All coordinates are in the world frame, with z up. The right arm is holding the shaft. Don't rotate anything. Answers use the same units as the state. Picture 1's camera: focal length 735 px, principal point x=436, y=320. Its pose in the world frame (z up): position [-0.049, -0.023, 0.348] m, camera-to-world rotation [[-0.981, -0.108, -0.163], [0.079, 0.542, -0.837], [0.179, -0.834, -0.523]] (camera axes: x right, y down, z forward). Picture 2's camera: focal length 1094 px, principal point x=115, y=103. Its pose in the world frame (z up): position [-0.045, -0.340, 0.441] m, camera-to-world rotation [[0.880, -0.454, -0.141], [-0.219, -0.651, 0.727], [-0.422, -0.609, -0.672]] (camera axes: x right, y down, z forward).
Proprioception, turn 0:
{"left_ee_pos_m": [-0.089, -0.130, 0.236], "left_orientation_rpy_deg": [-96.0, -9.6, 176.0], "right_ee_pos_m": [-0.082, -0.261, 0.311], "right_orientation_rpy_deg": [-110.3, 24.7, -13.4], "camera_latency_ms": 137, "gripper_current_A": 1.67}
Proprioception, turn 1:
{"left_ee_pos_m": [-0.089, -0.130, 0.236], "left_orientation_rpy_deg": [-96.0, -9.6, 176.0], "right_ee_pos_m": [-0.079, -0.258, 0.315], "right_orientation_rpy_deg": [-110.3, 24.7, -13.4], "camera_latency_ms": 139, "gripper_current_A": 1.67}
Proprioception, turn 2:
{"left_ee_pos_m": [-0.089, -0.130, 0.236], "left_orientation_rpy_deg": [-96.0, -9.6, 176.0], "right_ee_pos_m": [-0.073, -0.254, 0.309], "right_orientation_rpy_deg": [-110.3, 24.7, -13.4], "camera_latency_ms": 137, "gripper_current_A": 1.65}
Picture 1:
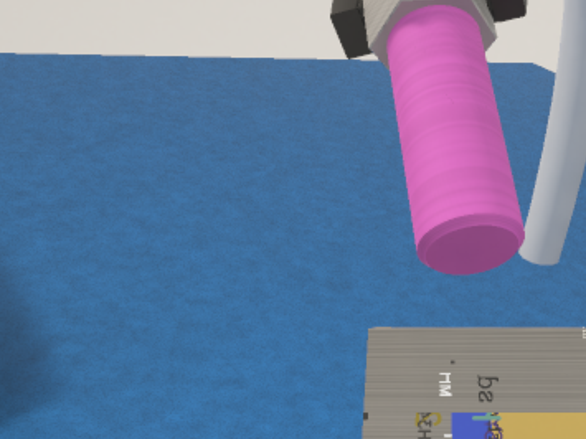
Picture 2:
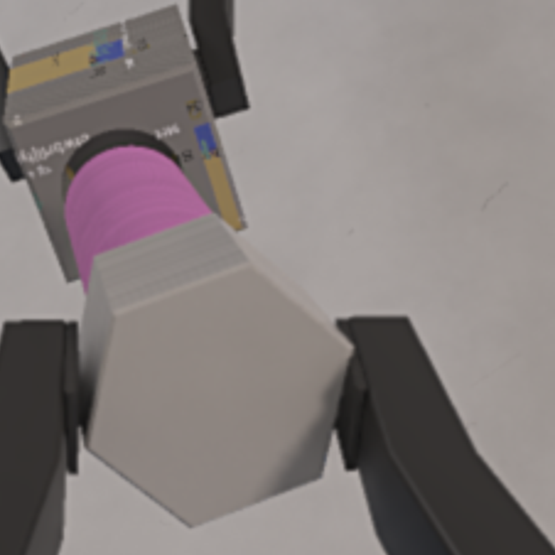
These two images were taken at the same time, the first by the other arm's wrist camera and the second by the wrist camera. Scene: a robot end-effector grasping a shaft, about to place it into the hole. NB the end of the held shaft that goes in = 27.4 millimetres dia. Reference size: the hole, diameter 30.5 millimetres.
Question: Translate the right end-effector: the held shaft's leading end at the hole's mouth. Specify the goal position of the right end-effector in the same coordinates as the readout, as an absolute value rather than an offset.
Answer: [-0.078, -0.228, 0.288]
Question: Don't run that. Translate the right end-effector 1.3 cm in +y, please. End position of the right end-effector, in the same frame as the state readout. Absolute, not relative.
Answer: [-0.073, -0.241, 0.309]
